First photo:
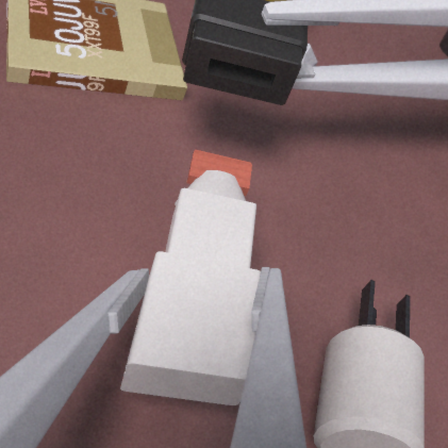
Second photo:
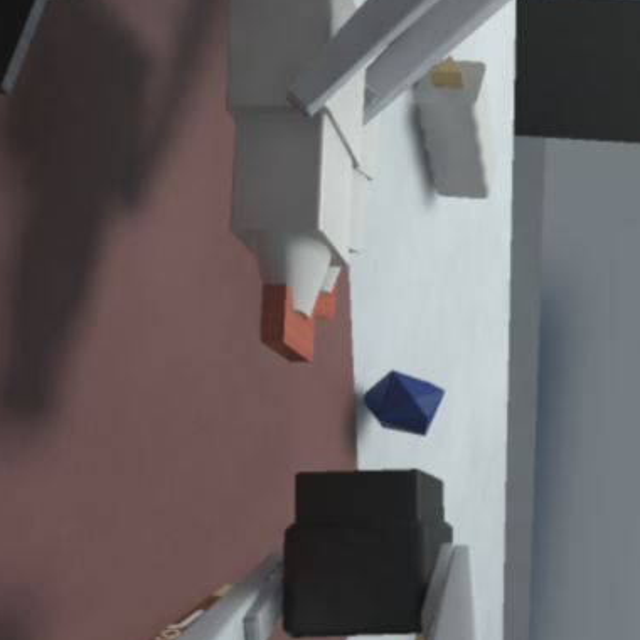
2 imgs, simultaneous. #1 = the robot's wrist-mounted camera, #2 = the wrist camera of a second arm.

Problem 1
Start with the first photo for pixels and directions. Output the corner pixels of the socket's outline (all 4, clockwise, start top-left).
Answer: [210, 58], [276, 74], [270, 89], [206, 73]

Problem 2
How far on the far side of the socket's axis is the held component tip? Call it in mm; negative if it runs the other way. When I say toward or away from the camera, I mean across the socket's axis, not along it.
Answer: 14.9

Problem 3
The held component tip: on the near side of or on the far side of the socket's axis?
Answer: far side

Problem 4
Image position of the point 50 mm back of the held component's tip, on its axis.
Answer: [196, 320]

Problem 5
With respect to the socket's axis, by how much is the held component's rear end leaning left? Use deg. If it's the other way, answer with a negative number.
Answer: 1

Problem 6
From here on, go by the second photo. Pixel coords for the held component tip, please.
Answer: [287, 352]

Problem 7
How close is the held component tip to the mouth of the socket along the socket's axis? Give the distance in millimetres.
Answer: 21.4 mm

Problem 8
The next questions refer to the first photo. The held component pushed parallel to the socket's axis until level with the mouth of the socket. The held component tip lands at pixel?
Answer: [229, 106]

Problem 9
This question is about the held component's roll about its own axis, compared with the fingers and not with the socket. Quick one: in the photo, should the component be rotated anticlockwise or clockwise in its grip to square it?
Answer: It should be rotated anticlockwise in its grip.

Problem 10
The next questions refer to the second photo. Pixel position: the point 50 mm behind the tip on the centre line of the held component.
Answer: [300, 78]

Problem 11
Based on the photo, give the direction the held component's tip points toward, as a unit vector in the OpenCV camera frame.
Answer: [0.00, 0.99, -0.17]

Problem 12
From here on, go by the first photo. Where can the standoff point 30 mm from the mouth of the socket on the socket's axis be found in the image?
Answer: [231, 152]

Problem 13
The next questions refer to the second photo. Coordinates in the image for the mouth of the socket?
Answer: [376, 476]

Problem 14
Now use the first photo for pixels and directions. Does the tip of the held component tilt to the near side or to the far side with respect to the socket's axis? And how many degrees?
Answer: far side, 2°

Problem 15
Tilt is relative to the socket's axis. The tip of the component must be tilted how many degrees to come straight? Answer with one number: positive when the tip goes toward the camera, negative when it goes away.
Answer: +2°

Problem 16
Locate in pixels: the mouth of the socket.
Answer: [241, 74]

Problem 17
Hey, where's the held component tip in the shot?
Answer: [222, 160]

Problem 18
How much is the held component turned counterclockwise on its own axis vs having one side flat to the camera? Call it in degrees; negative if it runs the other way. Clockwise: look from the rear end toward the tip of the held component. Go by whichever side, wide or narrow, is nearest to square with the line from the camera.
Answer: -7

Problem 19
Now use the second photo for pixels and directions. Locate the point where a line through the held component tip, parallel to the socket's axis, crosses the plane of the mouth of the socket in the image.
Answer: [285, 479]

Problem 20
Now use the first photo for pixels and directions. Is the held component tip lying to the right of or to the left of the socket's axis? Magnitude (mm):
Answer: left, 2.2 mm
